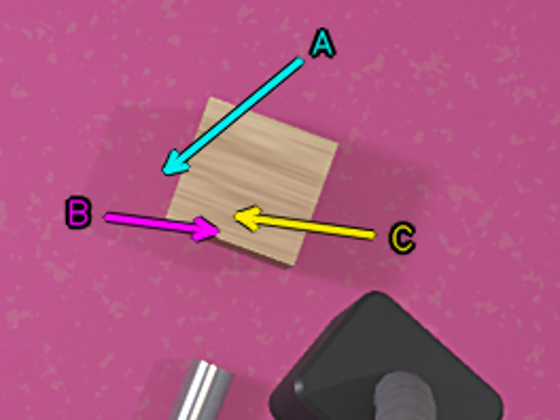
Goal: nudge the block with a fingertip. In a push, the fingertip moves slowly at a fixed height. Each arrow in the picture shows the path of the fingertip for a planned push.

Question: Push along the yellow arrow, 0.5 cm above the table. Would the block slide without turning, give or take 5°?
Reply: No.
